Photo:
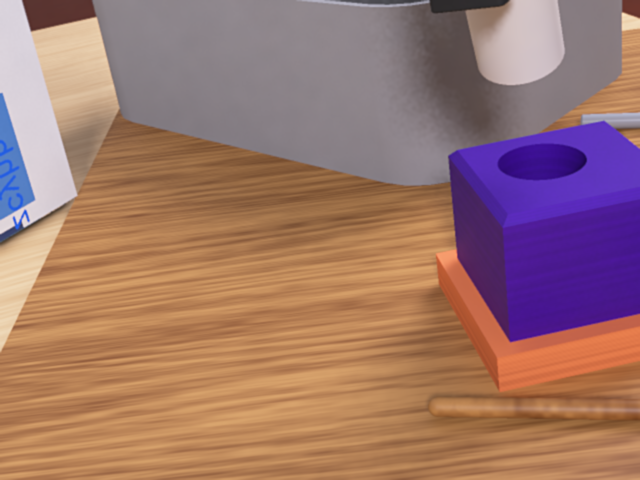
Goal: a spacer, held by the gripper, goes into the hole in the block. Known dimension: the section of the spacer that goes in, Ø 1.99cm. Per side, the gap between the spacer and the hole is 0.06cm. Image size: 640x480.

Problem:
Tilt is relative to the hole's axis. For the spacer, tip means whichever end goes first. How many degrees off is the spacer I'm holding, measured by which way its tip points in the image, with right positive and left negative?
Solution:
6°
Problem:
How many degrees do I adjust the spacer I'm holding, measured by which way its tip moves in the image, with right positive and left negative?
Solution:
-6°
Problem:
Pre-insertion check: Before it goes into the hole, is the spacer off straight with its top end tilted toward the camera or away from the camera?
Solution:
Its top end is tilted 19° toward the camera.
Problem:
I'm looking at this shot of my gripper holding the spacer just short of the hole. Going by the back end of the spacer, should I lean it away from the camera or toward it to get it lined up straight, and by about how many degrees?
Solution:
Away from the camera, 19°
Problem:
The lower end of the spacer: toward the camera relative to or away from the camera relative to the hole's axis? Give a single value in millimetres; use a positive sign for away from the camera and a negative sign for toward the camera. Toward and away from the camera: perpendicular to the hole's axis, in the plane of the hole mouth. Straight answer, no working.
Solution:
2
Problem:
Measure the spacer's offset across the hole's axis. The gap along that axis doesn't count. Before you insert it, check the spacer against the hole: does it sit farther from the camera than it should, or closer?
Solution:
Farther
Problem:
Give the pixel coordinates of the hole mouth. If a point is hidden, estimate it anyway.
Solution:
(541, 161)
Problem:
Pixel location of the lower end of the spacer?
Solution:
(520, 56)
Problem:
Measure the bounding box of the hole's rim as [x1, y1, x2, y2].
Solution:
[497, 143, 586, 180]
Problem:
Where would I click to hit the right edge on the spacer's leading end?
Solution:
(564, 49)
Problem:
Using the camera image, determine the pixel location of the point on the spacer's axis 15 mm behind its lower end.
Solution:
(510, 3)
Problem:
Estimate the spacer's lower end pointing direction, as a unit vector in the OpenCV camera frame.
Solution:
[0.28, 0.66, 0.69]
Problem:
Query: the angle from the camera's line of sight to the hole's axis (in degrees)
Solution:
65 deg
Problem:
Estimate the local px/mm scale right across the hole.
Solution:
4.3
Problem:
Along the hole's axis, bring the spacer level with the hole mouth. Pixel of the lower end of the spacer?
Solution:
(525, 158)
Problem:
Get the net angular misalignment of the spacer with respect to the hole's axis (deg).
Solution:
20 deg
